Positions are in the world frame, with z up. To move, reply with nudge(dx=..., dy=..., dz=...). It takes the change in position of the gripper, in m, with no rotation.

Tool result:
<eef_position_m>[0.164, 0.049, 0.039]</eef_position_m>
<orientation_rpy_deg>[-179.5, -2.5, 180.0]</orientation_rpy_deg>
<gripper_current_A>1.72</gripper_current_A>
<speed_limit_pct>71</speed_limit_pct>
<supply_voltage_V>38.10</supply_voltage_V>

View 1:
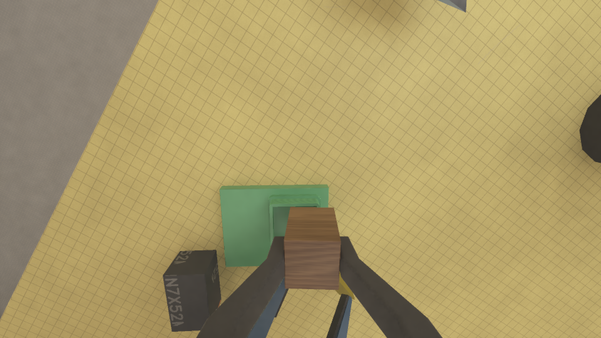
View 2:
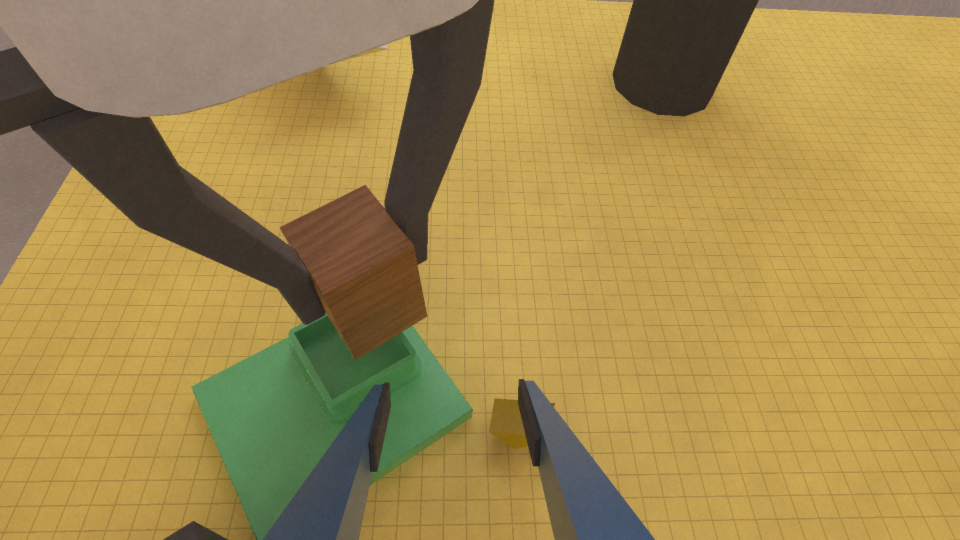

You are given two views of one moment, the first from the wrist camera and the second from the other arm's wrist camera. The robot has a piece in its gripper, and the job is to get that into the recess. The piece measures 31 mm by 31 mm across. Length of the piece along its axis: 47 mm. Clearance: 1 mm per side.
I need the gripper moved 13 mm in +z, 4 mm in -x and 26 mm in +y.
nudge(dx=-0.004, dy=0.026, dz=0.013)
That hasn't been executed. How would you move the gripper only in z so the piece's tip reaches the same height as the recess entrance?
nudge(dx=0.000, dy=0.000, dz=-0.009)
